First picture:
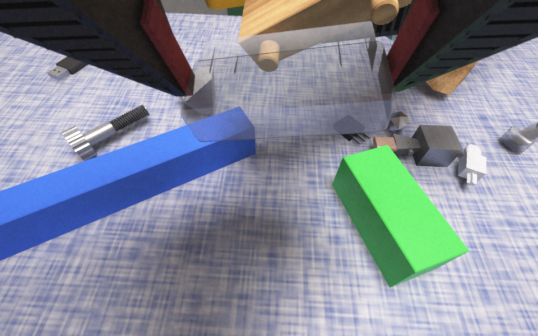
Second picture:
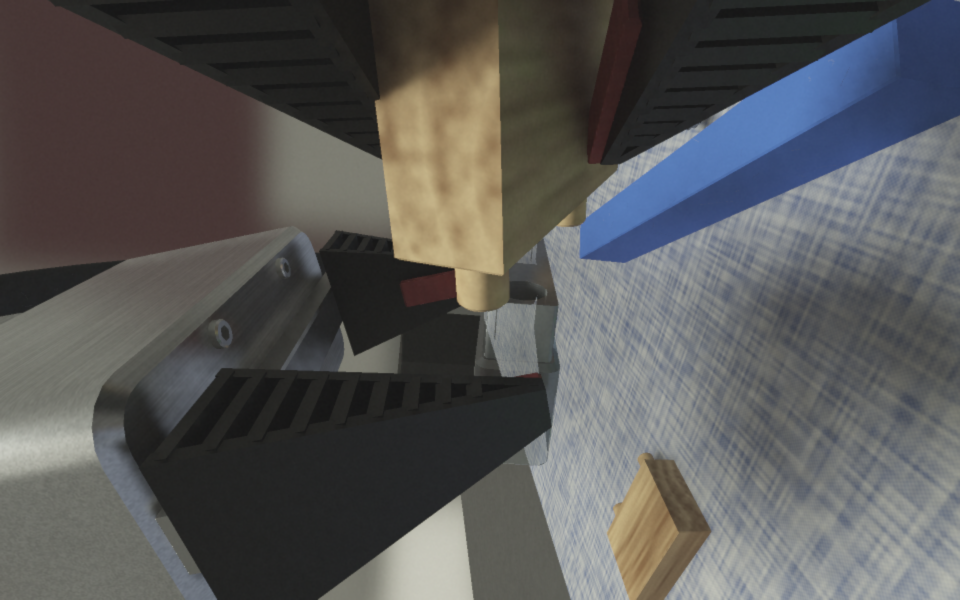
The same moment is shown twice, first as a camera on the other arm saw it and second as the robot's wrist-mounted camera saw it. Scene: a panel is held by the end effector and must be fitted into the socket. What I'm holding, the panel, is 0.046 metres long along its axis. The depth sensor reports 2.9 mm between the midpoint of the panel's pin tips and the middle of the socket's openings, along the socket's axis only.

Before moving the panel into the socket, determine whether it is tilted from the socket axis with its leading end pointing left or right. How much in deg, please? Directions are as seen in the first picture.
Left, 2°
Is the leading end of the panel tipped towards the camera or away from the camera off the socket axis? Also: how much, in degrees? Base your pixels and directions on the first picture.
Away, 5°
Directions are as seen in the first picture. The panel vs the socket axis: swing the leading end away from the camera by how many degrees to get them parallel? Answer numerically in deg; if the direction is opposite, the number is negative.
-5
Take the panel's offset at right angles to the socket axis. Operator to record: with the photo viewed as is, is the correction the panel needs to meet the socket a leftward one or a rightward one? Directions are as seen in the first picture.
Leftward
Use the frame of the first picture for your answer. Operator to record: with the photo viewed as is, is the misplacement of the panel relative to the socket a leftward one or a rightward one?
Rightward
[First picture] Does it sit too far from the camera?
Yes.
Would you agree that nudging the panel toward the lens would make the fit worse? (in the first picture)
No
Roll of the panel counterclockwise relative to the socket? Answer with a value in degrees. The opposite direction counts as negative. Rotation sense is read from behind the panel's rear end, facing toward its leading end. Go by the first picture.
-24
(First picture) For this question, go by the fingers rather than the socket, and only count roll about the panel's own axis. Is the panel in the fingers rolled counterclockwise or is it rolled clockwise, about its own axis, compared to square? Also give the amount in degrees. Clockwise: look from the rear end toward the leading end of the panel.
Clockwise, 23°
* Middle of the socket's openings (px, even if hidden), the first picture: [286, 47]
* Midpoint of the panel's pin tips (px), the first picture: [319, 42]
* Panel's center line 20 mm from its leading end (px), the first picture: [319, 2]
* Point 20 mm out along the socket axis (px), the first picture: [287, 11]
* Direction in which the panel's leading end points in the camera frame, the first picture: [-0.08, 0.91, -0.42]
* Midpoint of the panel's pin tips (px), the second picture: [532, 254]
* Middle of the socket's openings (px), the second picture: [519, 251]
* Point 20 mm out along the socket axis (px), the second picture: [528, 147]
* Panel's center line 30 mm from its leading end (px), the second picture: [534, 68]
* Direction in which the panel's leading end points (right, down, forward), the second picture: [0.04, 0.89, 0.45]
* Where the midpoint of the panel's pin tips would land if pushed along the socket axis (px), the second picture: [531, 270]
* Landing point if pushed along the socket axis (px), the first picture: [319, 48]
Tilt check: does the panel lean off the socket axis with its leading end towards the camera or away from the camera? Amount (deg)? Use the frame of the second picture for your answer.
Away, 3°
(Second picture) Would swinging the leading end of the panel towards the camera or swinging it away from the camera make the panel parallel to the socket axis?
Towards
